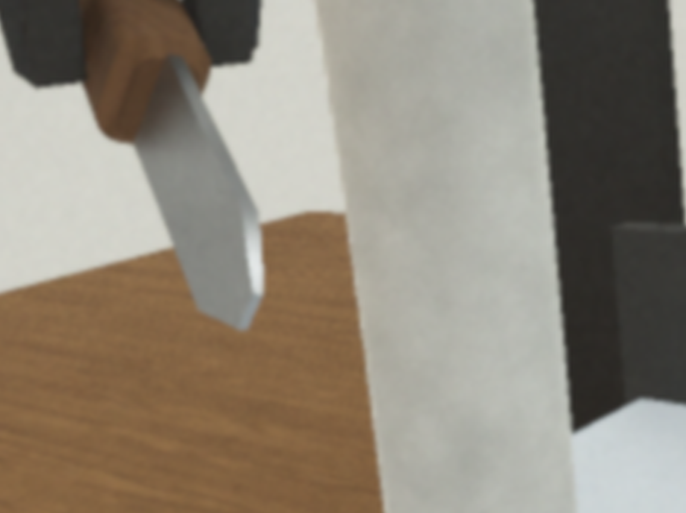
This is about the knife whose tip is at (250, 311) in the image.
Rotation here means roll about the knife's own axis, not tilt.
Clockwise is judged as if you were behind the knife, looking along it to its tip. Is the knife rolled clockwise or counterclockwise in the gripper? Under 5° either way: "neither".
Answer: Counterclockwise
